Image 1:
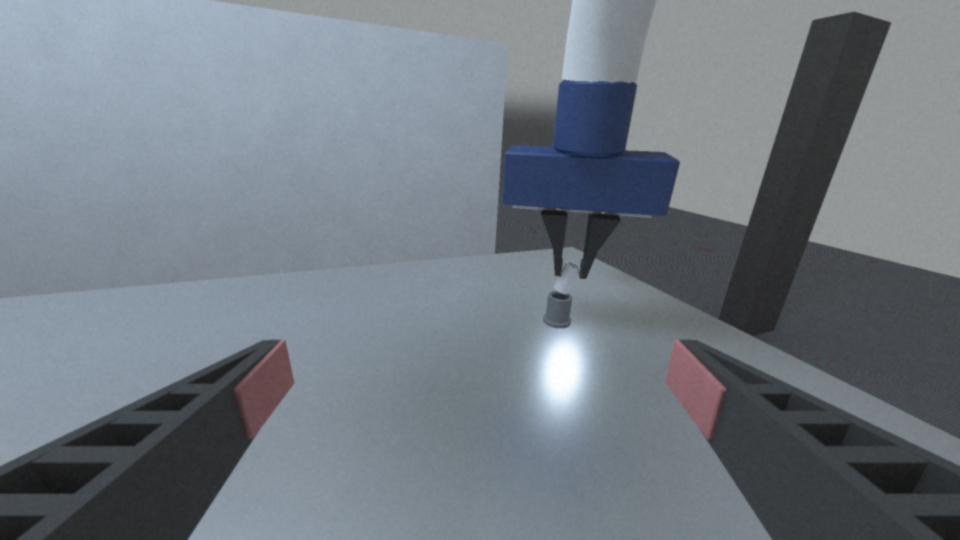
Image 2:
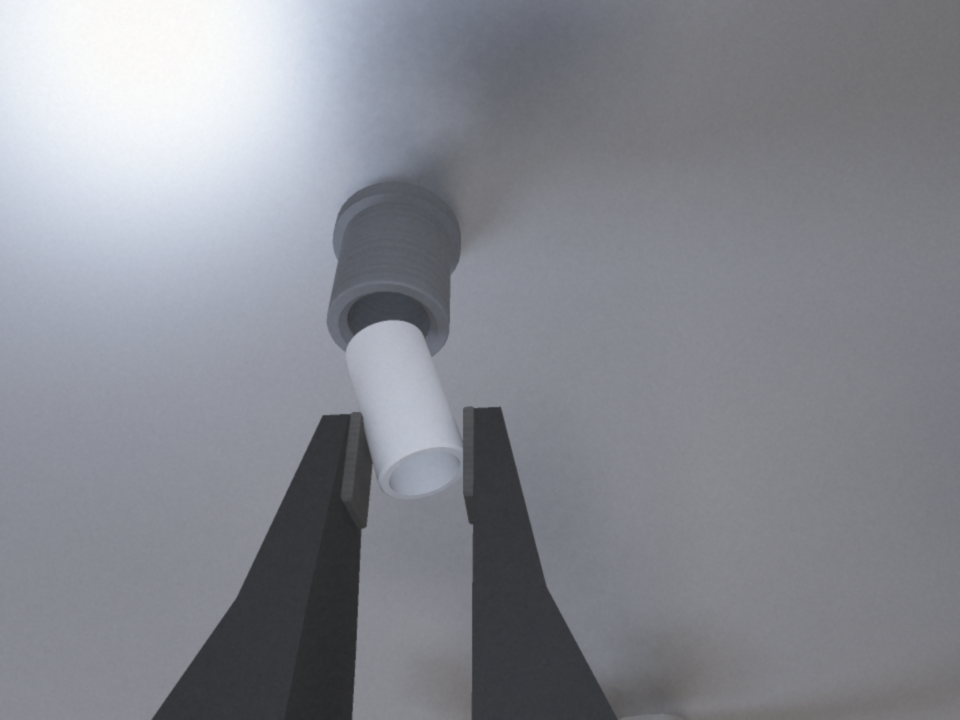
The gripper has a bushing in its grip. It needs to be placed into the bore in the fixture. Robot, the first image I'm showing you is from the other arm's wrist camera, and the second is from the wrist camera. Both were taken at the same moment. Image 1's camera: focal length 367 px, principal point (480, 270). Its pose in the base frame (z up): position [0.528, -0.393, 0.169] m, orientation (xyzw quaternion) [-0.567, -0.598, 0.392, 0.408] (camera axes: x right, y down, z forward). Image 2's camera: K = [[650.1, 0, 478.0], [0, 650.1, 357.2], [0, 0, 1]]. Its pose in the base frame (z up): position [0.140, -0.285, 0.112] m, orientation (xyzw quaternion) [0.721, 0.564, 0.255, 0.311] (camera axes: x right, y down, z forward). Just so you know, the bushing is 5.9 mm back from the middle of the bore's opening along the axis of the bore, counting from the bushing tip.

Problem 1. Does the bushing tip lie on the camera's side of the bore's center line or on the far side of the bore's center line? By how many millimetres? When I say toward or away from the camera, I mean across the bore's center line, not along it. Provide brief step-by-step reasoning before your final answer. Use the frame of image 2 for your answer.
Image 2: tip at (385, 349), bore at (388, 328)
Image 1: tip at (561, 289), bore at (560, 295)
Let g be the gap along the axis, d the offset away from image 2's camera, and s the offset to the right in image 2
s ≈ 0.0 mm
In image 2 it looks 3.8 mm out along the axis: 0.71 g + 0.7 d = 3.8
In image 1 it looks 5.6 mm out along the axis: 0.91 g - 0.4 d - 0.07 s = 5.6
Solving: g = 5.9 mm, d = -0.6 mm
Answer: camera's side, 0.6 mm

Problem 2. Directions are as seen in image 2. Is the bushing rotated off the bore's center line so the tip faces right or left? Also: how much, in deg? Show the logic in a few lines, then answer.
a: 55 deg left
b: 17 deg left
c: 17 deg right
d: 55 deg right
Tip at (385, 349)
20 mm back along its center line: (414, 440)
If it were straight, that would be at (375, 444)
The difference has a component of 38.2 px right
At about 6.48 px/mm, that's 38.2 / 6.48 = 5.9 mm
Its rear end leans asin(5.9 / 20) = 17° that way, so its tip points left
Answer: b

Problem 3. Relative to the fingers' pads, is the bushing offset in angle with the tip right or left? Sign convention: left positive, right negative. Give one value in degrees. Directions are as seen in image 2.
18
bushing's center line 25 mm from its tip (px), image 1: (572, 266)
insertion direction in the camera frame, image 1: [-0.04, 0.93, 0.36]
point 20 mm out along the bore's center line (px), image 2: (378, 415)
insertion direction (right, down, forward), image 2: [-0.02, -0.74, 0.68]
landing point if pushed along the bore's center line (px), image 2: (388, 326)
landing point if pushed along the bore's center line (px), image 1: (560, 295)

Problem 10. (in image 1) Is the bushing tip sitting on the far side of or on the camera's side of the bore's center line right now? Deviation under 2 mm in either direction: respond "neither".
neither
